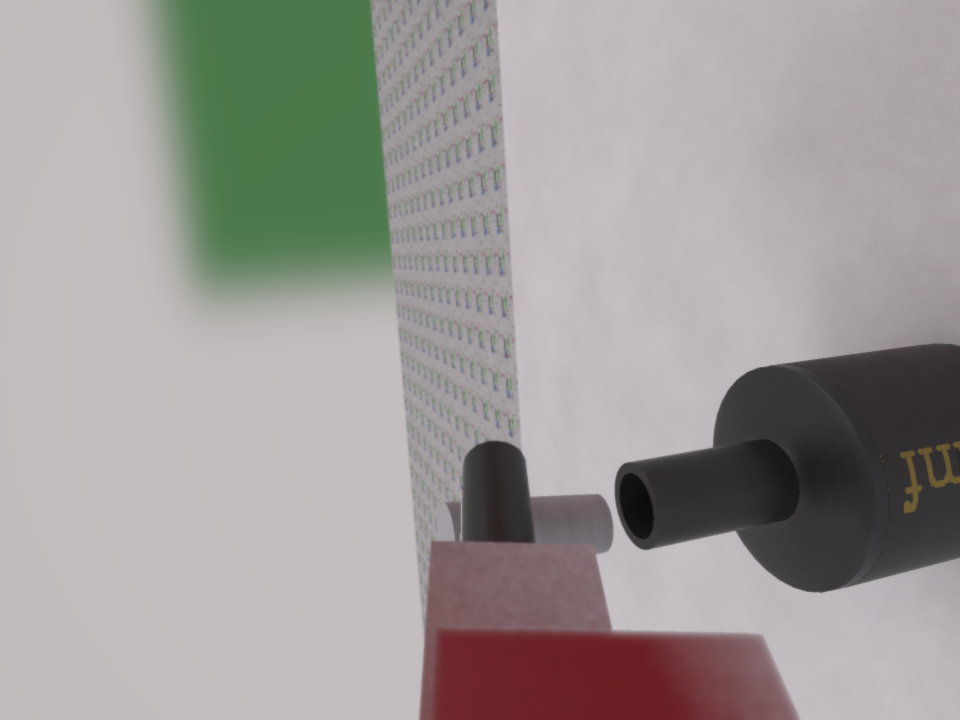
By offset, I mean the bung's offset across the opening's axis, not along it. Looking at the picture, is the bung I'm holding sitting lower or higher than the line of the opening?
lower
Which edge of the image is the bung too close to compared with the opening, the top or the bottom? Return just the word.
bottom
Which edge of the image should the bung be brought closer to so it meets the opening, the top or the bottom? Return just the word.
top
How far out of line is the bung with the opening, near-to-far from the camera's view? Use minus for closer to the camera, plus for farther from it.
+1 mm
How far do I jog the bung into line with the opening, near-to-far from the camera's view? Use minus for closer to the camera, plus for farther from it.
-1 mm
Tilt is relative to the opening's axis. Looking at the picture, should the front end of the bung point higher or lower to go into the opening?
higher
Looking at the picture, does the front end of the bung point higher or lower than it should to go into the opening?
lower
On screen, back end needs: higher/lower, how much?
Lower, 4°
